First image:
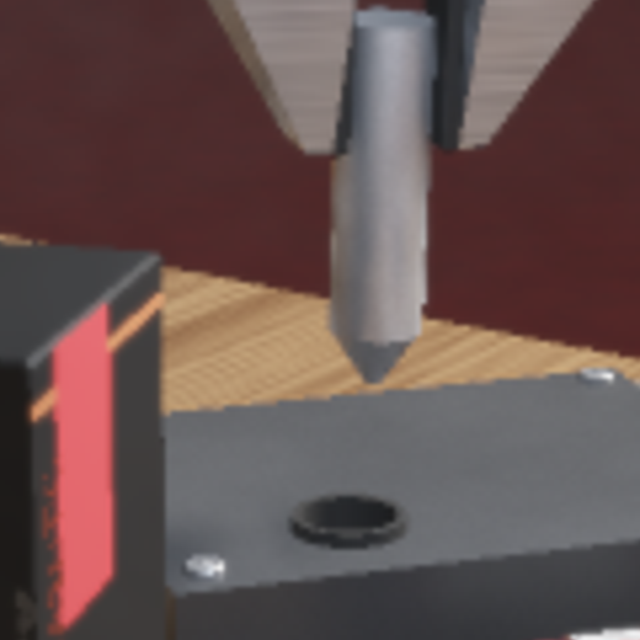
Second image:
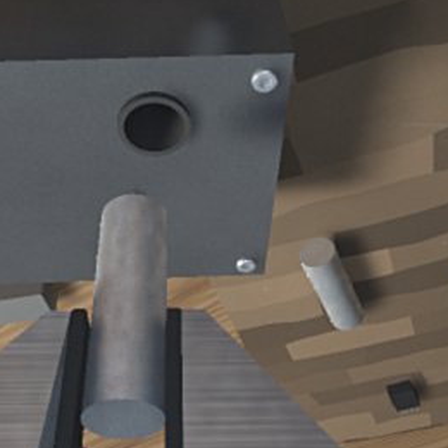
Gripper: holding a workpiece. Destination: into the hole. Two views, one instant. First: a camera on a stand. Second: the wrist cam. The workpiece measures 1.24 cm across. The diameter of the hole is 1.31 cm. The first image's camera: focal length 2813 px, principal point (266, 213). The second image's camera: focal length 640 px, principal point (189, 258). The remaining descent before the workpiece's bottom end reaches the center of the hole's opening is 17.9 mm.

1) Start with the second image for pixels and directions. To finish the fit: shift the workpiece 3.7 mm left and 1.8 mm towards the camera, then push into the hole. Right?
Not yet. That move goes the wrong way. Move the workpiece 3.7 mm right and 1.8 mm towards the camera. Then slide it straight in.
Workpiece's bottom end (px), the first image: (372, 381)
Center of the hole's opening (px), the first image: (349, 513)
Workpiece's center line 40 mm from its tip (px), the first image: (385, 90)
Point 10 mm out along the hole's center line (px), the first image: (349, 443)
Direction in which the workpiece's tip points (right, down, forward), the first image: [-0.03, 0.96, 0.27]
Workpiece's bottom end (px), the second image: (136, 192)
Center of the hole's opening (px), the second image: (154, 128)
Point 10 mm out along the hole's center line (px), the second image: (154, 158)
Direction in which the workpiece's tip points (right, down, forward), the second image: [-0.02, -0.74, 0.67]
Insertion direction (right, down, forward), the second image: [-0.04, -0.76, 0.65]
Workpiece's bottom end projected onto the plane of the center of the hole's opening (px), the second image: (137, 134)
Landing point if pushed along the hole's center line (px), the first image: (371, 506)
